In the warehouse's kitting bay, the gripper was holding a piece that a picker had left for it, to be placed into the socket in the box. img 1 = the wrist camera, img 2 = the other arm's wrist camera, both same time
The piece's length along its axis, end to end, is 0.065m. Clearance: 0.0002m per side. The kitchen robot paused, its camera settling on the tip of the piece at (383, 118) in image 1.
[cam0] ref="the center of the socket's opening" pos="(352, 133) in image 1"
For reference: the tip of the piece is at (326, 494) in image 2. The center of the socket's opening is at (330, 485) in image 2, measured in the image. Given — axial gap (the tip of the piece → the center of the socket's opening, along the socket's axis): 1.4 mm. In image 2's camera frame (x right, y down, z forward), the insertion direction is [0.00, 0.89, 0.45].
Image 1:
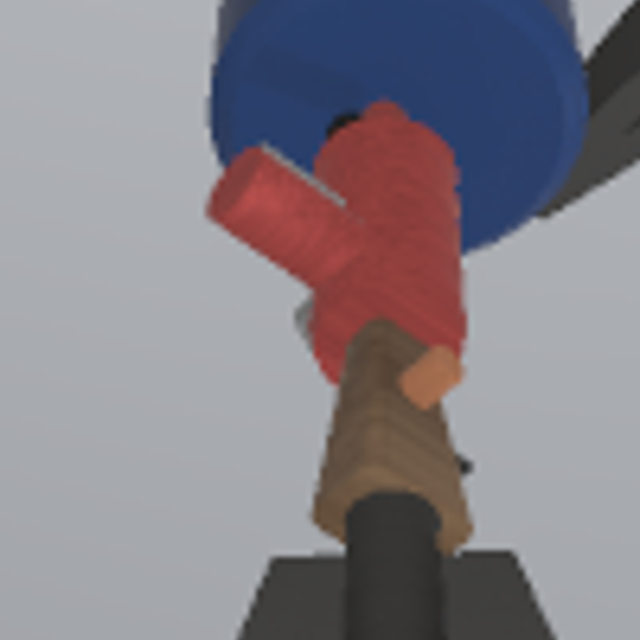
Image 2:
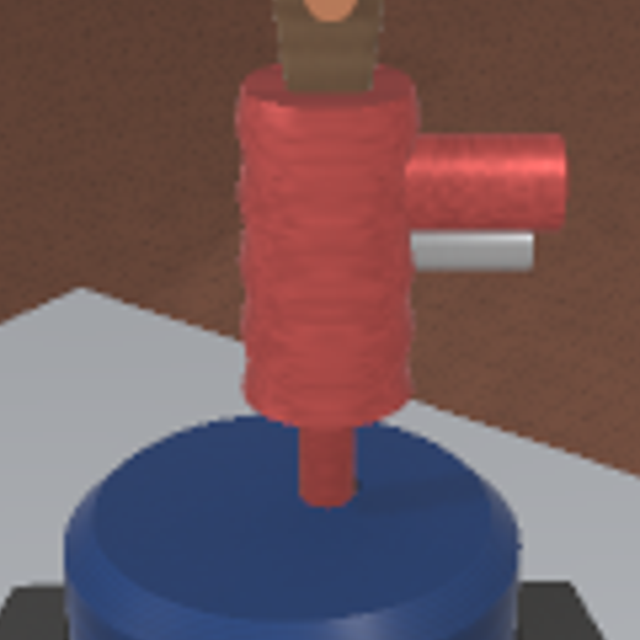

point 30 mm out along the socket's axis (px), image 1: (351, 359)
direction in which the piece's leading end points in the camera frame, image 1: [-0.01, -0.61, 0.79]
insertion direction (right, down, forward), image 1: [-0.01, -0.61, 0.79]
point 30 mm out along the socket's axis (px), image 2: (332, 89)
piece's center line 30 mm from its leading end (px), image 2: (328, 85)
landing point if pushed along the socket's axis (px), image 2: (326, 510)
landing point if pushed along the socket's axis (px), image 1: (383, 110)
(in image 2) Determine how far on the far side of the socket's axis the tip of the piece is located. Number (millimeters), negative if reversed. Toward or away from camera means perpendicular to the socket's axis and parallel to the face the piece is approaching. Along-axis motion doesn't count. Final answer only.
-3.6
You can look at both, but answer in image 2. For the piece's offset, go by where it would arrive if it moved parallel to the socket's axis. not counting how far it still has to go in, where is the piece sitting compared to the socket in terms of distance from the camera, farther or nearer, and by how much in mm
nearer, 3.6 mm
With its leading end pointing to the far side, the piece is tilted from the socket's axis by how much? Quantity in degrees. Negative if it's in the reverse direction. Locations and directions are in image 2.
0
